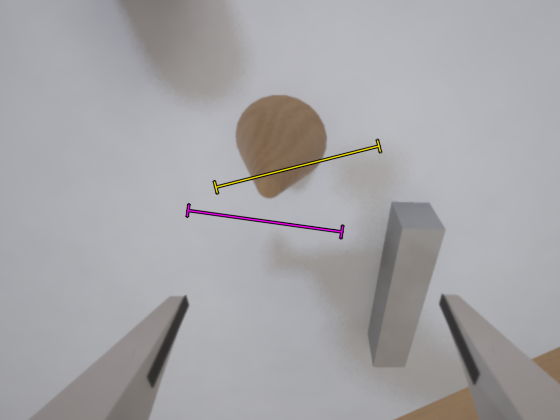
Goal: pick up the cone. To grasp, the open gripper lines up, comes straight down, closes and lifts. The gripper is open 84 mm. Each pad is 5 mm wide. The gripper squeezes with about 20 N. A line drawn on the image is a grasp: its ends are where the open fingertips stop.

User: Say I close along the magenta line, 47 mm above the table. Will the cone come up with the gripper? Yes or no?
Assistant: No
